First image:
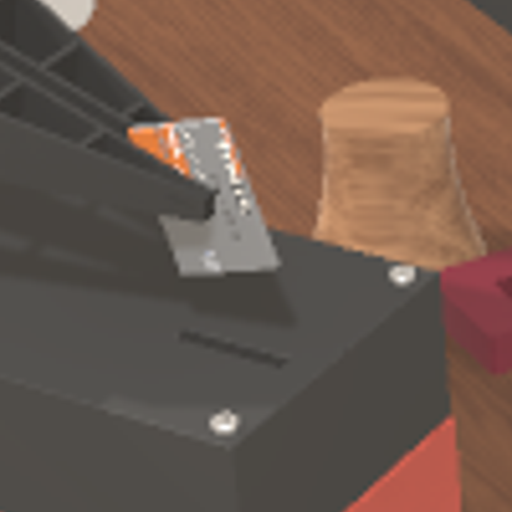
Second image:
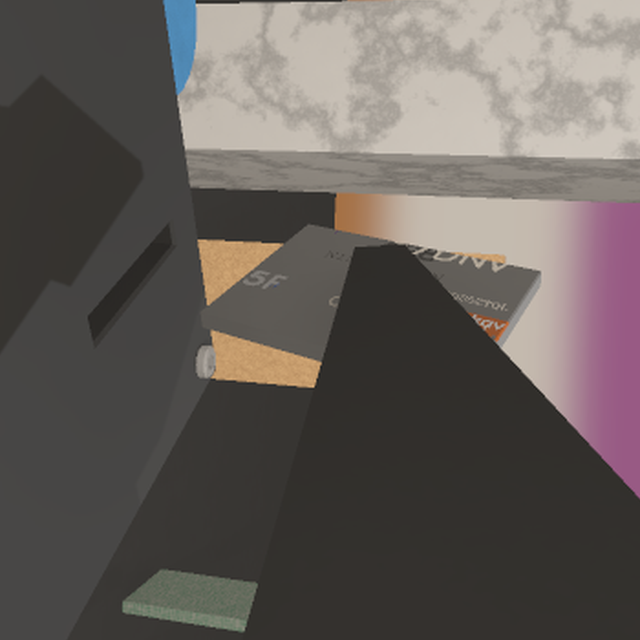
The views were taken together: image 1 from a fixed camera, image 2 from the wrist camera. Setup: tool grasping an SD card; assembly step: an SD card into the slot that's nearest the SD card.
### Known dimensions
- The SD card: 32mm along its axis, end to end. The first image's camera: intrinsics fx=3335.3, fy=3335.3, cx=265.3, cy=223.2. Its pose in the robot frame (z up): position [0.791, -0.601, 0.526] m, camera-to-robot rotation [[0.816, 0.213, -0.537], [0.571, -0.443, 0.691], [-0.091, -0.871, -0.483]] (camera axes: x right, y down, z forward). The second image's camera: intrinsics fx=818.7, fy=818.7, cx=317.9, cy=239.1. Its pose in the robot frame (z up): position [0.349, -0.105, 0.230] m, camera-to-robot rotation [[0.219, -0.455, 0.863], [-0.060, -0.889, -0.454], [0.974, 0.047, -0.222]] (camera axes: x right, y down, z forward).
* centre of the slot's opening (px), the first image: (232, 347)
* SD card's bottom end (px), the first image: (230, 270)
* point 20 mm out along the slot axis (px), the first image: (223, 260)
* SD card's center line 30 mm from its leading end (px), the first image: (178, 133)
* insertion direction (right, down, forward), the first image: [0.09, 0.87, 0.48]
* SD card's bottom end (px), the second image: (258, 271)
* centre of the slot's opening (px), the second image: (137, 277)
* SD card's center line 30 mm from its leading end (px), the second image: (490, 326)
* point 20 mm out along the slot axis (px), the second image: (285, 286)
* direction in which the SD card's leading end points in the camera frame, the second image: [-0.86, -0.18, 0.47]
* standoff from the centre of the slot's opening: 16.7 mm
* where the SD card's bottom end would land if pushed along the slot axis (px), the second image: (135, 263)
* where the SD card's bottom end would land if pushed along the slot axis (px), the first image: (238, 342)
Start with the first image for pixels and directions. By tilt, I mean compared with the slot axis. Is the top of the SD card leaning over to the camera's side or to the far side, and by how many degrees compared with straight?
To the far side, 11 degrees.
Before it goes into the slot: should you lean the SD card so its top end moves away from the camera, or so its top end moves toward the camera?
toward
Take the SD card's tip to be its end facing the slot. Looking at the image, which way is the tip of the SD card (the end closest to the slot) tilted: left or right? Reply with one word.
right
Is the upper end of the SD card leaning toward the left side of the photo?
Yes
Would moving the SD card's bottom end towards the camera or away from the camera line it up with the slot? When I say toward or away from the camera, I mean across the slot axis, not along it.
towards
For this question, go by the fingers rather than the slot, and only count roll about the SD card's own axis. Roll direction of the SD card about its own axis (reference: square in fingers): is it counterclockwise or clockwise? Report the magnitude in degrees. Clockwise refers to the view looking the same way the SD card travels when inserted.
0°
